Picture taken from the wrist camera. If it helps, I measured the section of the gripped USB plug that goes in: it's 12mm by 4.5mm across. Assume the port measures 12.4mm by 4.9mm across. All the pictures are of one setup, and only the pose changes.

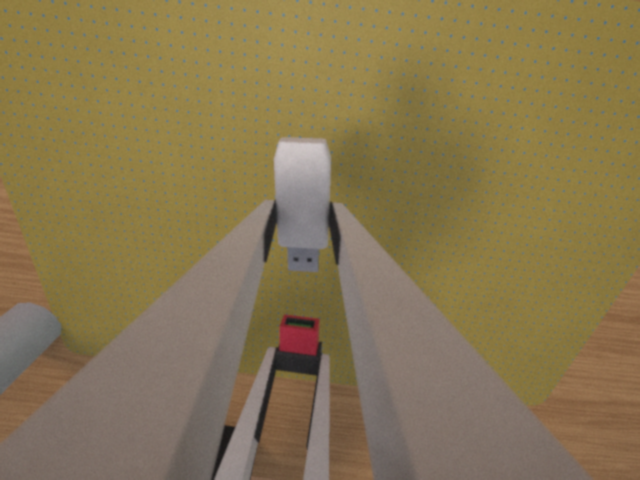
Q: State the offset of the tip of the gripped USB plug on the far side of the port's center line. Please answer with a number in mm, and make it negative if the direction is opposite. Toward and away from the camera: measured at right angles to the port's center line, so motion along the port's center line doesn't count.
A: 4.5
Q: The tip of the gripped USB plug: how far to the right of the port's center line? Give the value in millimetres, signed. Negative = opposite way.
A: 1.0
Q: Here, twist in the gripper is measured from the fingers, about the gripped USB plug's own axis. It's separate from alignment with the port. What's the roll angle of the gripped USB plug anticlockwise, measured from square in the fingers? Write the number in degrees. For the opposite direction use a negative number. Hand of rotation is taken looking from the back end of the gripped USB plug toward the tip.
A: -6
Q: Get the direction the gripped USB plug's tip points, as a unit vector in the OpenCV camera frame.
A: [-0.02, 0.86, 0.50]

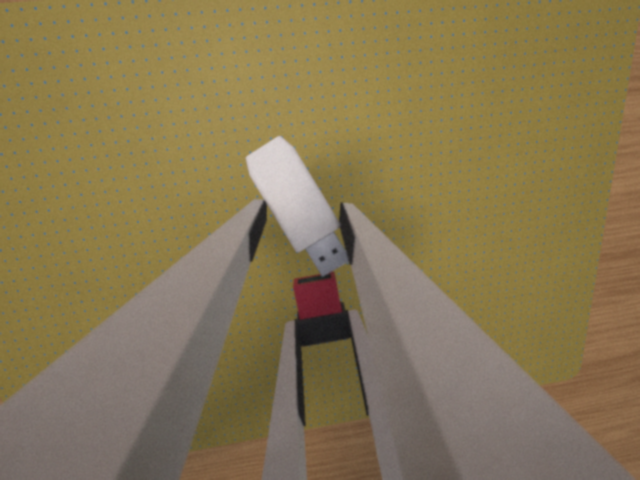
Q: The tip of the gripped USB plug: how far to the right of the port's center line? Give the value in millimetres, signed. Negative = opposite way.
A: 8.8
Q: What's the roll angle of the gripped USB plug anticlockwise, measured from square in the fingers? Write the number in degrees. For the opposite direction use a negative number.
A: -7
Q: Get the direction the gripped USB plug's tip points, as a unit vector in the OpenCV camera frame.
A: [0.52, 0.85, 0.01]

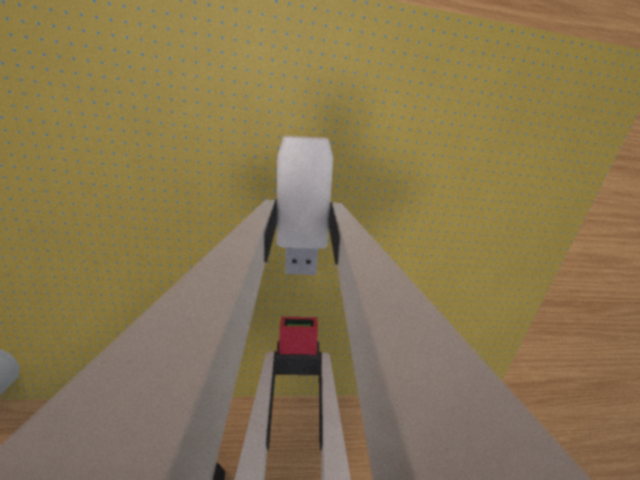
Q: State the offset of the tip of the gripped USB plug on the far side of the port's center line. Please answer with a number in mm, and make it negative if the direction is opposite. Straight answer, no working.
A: 0.0
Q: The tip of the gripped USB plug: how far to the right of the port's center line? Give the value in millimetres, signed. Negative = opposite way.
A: 0.0
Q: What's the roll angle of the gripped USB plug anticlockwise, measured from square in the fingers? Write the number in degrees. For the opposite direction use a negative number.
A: 0
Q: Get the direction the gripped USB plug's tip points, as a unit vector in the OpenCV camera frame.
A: [-0.06, 0.92, 0.38]

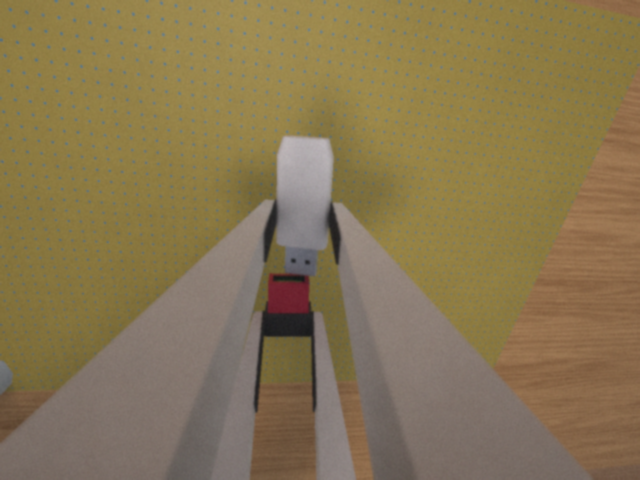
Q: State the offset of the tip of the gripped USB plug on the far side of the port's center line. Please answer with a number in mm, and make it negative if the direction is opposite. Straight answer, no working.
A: 2.1
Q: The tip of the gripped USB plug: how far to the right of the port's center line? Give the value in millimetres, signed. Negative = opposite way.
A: 4.6
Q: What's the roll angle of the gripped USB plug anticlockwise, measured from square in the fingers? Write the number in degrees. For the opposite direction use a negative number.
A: -11
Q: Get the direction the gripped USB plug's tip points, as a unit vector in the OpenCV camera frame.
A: [-0.06, 0.92, 0.38]

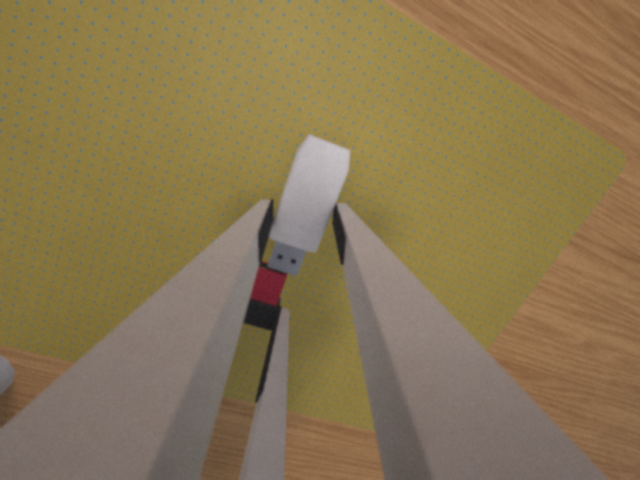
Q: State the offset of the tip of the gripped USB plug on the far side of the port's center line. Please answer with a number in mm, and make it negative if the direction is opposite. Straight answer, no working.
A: -0.5
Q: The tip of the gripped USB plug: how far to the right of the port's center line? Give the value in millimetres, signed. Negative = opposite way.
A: 5.5
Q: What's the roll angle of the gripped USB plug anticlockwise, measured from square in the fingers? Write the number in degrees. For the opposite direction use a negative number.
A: -1
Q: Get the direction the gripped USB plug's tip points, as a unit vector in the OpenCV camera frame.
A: [-0.35, 0.88, 0.33]

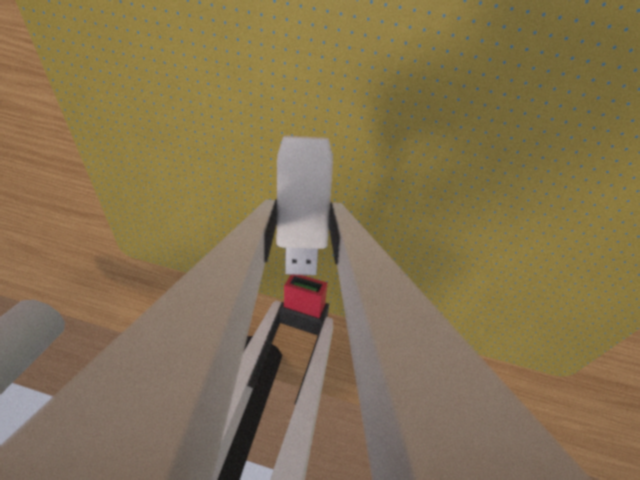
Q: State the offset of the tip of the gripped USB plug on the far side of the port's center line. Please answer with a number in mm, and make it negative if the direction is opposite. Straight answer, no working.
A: 0.8
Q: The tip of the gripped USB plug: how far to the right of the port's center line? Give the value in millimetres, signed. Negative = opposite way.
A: -2.2
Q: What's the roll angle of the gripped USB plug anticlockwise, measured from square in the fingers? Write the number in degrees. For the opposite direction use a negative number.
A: 0
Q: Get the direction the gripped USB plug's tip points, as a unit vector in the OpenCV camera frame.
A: [-0.06, 0.92, 0.38]

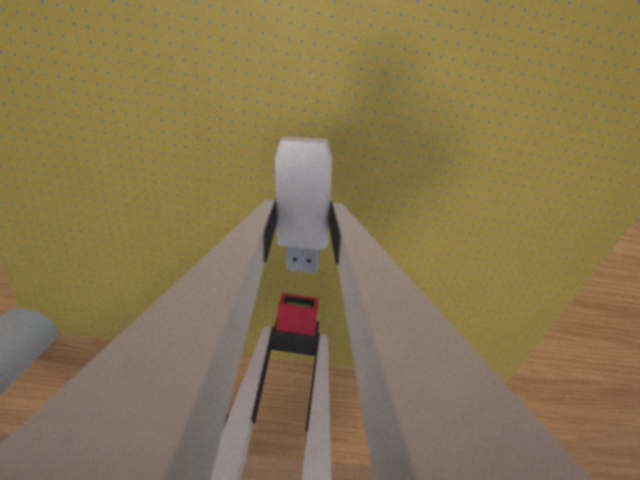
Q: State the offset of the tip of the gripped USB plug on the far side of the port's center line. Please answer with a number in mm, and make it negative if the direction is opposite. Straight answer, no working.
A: 5.6
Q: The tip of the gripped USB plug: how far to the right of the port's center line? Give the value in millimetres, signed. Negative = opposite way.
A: 0.1
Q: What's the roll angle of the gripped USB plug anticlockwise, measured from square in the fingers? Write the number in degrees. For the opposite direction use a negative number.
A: -9
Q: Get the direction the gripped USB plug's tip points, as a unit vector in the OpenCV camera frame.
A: [-0.03, 0.88, 0.48]

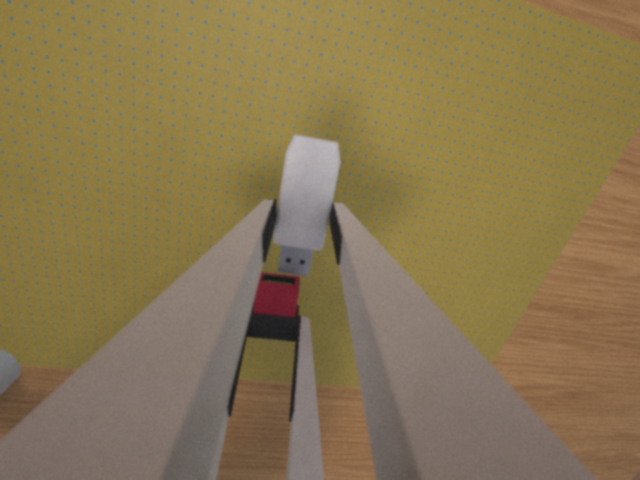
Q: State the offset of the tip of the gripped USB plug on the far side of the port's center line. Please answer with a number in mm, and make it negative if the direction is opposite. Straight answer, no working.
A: 6.5
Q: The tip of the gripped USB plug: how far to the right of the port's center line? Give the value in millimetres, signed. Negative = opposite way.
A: 5.0
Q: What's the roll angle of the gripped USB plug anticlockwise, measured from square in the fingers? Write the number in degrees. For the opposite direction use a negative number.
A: 1
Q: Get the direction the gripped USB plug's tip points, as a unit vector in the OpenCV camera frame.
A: [-0.18, 0.92, 0.35]
